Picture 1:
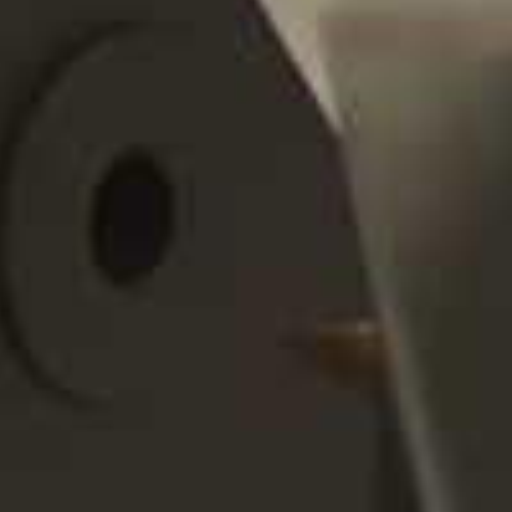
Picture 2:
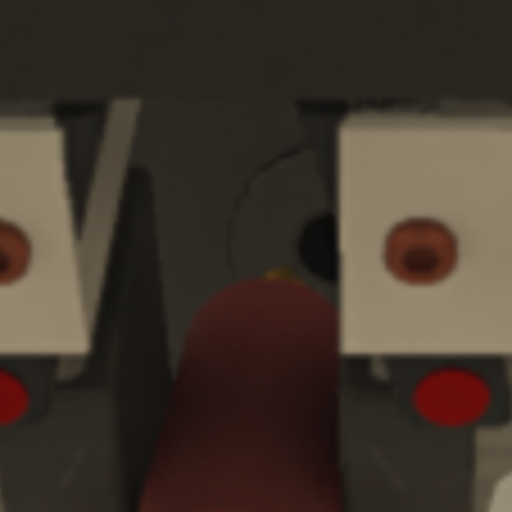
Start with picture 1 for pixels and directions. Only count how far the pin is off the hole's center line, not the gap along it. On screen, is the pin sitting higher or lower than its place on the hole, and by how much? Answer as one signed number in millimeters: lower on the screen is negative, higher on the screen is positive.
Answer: -4.7 mm
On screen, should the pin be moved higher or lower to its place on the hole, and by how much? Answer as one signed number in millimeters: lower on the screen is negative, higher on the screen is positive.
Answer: +4.7 mm
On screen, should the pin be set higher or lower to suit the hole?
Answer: higher
